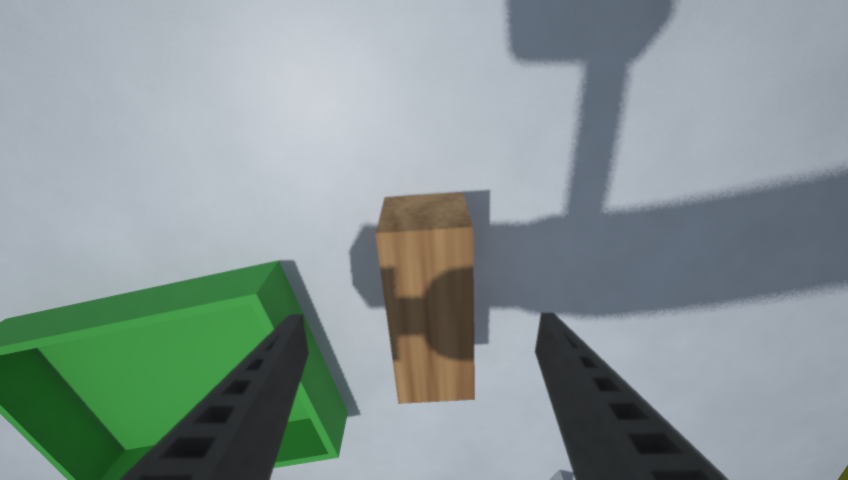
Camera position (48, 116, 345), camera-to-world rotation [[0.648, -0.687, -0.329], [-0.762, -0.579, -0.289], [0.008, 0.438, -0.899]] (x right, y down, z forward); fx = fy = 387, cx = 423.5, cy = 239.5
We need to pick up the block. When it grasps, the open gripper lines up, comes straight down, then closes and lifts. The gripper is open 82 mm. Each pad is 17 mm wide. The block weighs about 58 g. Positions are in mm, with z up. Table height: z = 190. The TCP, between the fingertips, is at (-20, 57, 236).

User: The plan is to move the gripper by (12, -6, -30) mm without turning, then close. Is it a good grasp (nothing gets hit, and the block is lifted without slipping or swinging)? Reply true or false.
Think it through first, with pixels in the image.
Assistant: Open fingertips: (353, 276) and (550, 275)
Their height above the table: 17 mm
Way in: clear.
The fingers overlap it by 20 mm from their tips.
Width at the pads: 33 mm
Once gripped, the pads press on it head-on.
Weight: about 58 g
Center of mass: (430, 298), 10 mm horizontally from the middle of where it's gripped
The pads can hold that.
Answer: true
